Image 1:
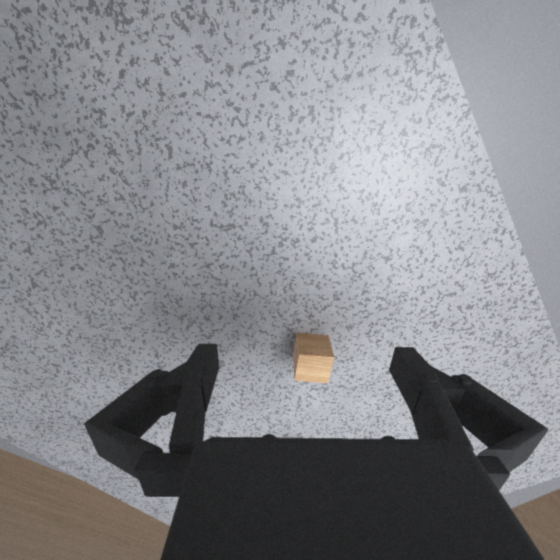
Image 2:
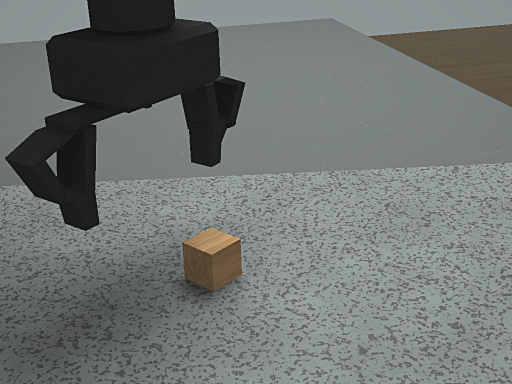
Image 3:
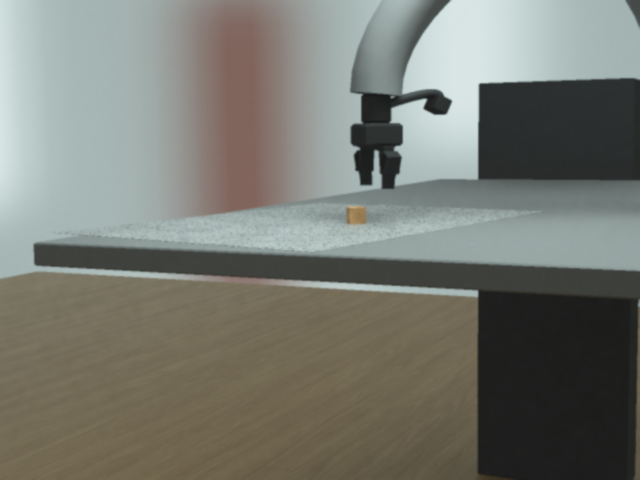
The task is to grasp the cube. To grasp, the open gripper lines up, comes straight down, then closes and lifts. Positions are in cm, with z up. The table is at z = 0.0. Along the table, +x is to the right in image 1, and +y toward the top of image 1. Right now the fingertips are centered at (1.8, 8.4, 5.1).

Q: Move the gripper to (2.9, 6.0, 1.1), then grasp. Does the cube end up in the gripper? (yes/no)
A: yes
